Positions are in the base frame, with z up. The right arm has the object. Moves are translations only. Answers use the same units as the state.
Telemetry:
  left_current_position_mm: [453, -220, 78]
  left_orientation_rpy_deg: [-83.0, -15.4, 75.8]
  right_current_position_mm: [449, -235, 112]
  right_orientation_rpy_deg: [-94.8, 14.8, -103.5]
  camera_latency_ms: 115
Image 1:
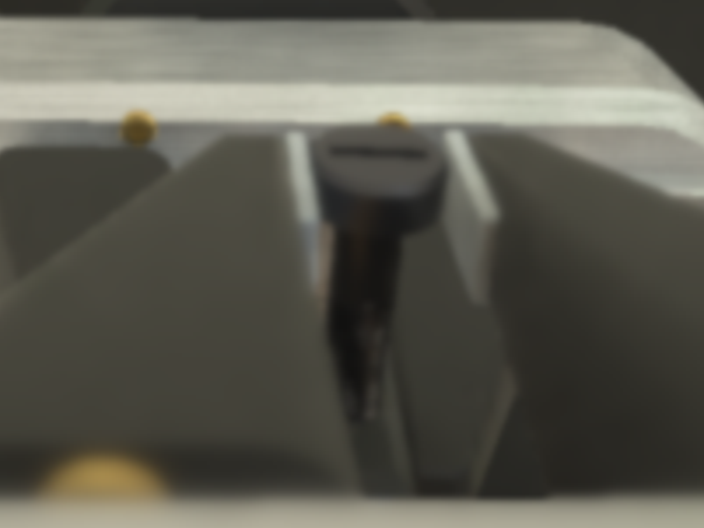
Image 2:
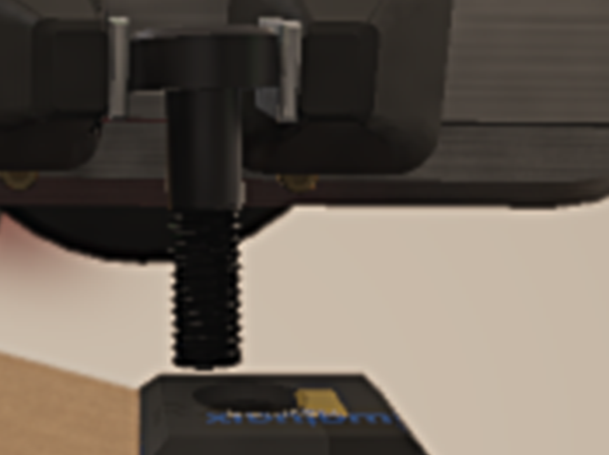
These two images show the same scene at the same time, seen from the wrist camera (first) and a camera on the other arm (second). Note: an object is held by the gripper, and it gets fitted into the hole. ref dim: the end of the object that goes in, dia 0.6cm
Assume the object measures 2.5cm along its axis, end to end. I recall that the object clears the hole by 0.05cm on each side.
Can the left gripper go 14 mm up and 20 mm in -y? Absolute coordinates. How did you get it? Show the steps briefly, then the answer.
Now at [453, -220, 78]
Move by [0, -20, 14]
x: 453 + 0 = 453
y: -220 - 20 = -240
z: 78 + 14 = 92
Answer: [453, -240, 92]
